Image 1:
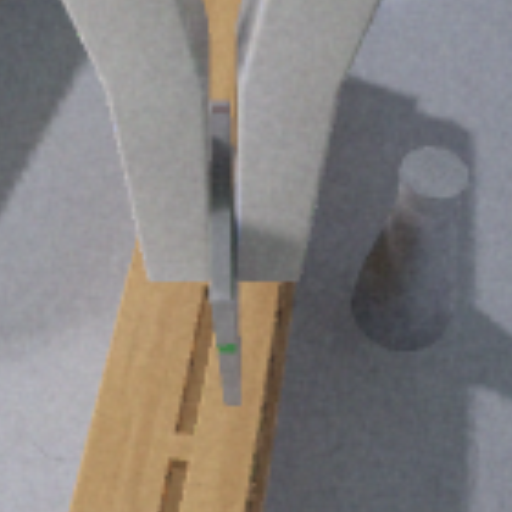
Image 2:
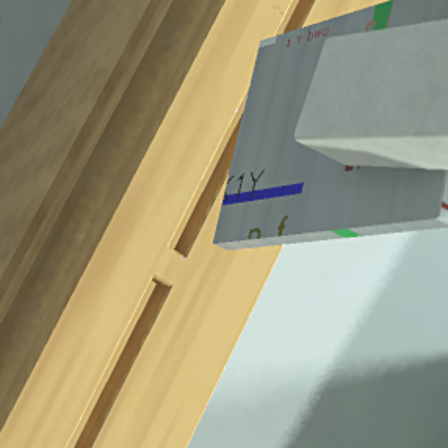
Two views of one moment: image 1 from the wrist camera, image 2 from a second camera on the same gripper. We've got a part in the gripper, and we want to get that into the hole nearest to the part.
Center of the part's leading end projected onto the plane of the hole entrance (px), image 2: (195, 142)
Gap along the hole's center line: 1.02 cm
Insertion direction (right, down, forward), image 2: [-0.50, -0.01, 0.87]
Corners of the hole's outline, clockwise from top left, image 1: (205, 285), (222, 287), (194, 434), (176, 431)

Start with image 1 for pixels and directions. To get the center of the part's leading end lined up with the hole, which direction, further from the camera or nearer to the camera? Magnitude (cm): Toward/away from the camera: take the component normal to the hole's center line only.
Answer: Further, 0.06 cm
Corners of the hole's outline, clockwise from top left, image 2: (260, 66), (274, 77), (185, 256), (169, 246)
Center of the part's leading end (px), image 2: (243, 143)
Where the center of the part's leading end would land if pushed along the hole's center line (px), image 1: (231, 359)
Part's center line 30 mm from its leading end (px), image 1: (221, 204)
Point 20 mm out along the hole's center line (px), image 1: (197, 271)

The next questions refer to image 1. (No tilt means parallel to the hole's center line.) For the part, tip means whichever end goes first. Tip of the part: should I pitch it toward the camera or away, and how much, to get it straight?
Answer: Toward, 10°

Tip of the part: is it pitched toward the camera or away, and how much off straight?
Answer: Away, 10°
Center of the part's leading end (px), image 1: (232, 319)
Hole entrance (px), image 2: (223, 160)
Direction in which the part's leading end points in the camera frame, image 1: [0.07, 0.40, 0.91]

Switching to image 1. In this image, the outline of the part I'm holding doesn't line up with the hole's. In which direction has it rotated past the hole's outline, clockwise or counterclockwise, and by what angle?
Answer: Counterclockwise, 9°.

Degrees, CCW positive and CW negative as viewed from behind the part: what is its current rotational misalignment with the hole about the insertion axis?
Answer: 9°
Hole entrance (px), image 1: (200, 356)
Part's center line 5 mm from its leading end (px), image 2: (272, 137)

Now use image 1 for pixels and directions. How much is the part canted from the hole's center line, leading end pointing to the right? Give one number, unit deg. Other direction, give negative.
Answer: +3
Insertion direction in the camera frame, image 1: [0.02, 0.55, 0.83]

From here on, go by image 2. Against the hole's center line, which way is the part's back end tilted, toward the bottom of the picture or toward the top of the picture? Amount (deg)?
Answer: Up, 9°
